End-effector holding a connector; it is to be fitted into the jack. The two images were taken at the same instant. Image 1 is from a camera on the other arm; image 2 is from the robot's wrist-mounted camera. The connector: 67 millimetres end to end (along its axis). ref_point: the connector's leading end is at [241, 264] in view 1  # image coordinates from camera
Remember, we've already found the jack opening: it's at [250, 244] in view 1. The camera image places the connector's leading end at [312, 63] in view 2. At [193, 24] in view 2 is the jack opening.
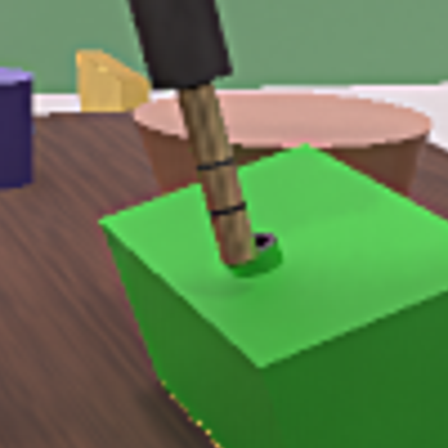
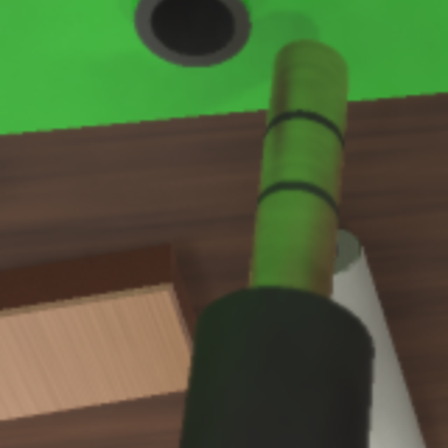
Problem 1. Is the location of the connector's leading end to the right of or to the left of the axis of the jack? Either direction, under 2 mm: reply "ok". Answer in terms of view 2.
right
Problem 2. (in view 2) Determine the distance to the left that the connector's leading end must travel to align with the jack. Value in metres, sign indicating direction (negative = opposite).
0.0093
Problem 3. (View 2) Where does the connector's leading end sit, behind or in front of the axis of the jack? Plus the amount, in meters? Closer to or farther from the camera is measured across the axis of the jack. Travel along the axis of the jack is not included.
0.0042 m behind
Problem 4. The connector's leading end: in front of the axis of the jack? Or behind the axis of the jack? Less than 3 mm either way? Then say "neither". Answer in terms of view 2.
behind
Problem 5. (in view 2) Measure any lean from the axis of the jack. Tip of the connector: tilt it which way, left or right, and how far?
9.4° to the left
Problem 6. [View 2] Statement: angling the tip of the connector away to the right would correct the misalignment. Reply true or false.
false
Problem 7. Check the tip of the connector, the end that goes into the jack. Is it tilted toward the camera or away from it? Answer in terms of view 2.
Away from it
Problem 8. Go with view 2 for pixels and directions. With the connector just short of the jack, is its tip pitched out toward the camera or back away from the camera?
Back away from the camera
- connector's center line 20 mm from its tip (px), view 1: [209, 144]
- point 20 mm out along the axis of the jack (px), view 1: [214, 133]
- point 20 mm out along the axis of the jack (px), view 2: [212, 227]
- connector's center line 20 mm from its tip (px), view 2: [295, 244]
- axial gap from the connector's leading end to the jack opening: 0.0005 m
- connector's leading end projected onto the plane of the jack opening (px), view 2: [311, 58]
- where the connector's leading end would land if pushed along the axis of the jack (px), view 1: [242, 267]
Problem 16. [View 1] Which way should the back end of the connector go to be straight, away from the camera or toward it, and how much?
Toward the camera, 10.2 degrees.
